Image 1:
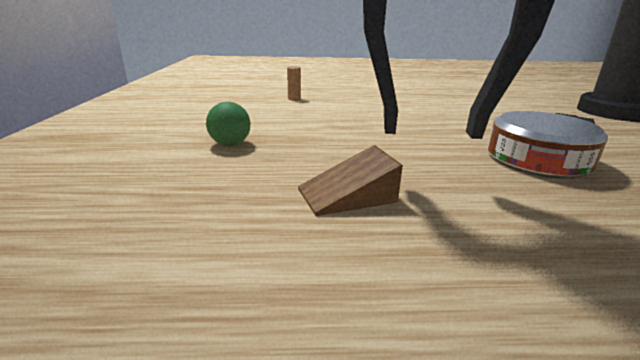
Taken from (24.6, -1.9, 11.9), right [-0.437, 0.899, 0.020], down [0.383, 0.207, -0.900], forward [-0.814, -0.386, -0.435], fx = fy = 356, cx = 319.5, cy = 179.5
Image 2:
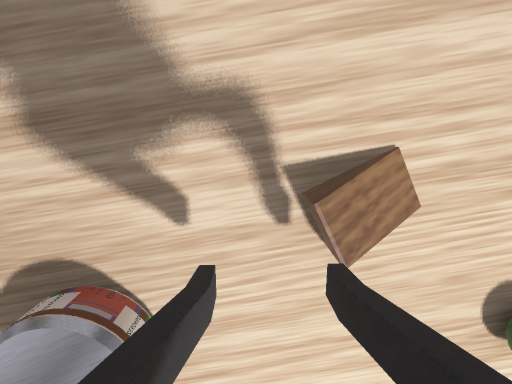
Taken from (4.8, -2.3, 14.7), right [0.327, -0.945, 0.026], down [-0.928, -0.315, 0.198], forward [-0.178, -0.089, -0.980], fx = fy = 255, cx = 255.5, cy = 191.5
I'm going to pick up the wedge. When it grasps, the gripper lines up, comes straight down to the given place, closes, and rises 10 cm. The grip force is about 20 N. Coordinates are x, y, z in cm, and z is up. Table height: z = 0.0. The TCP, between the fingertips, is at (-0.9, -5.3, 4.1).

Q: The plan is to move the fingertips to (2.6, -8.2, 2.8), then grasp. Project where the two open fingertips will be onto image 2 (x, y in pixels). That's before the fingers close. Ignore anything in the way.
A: (297, 222) and (398, 221)

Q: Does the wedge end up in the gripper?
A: No
